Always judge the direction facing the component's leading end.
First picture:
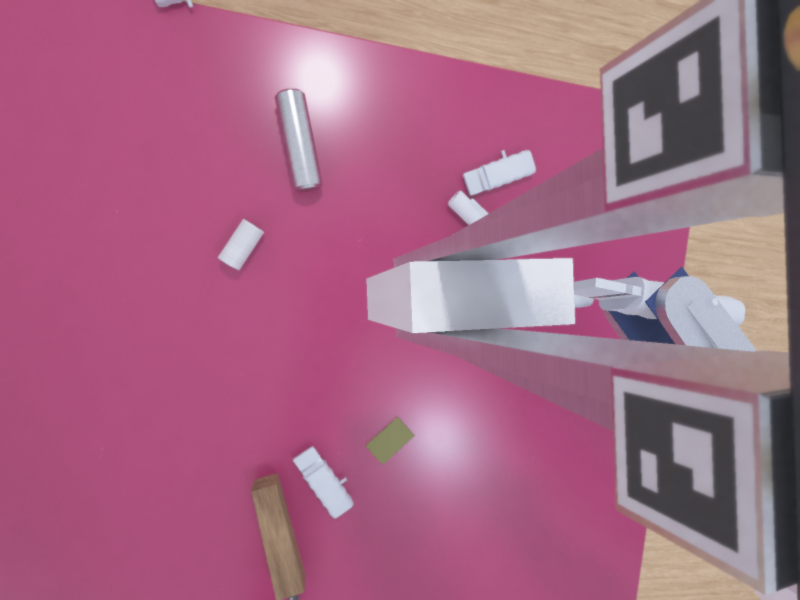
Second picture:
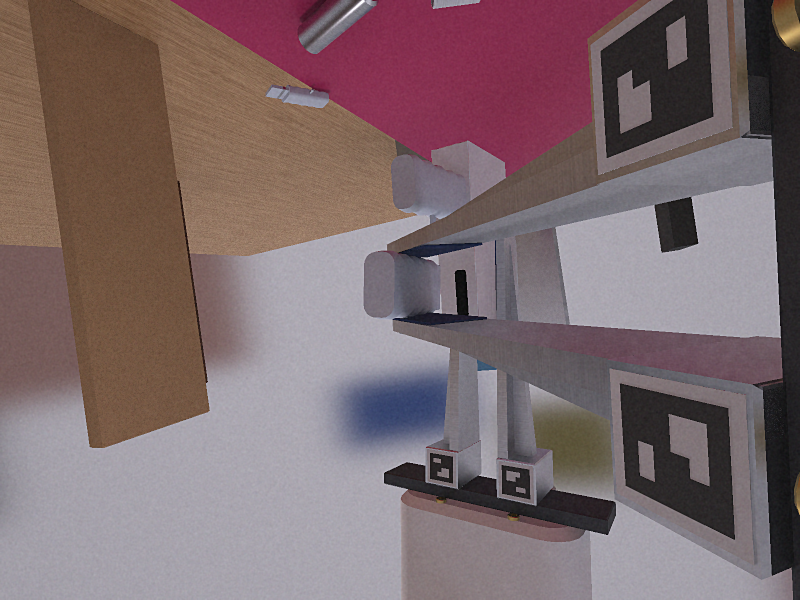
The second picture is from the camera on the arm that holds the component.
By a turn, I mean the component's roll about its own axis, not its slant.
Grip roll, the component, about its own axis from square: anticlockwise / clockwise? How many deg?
Anticlockwise, 4.3 degrees
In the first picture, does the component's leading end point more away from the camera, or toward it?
Toward
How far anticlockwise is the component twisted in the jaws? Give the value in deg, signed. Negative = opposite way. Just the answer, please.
4.3
